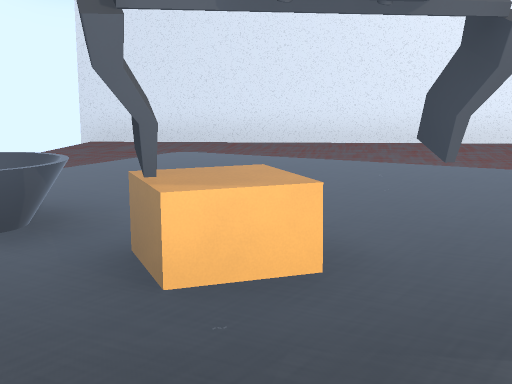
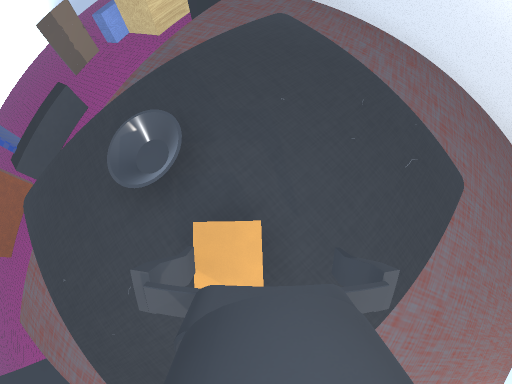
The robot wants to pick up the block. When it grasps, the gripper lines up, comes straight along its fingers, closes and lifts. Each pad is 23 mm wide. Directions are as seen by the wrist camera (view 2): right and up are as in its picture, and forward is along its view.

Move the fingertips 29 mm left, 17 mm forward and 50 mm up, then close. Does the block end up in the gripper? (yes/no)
no

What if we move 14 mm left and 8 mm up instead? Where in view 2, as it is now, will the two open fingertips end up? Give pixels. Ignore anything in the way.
(177, 248) and (317, 251)

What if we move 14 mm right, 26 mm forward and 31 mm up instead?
(217, 216) and (339, 217)

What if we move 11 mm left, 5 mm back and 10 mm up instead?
(179, 248) and (323, 251)

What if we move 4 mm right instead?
(199, 260) and (338, 260)
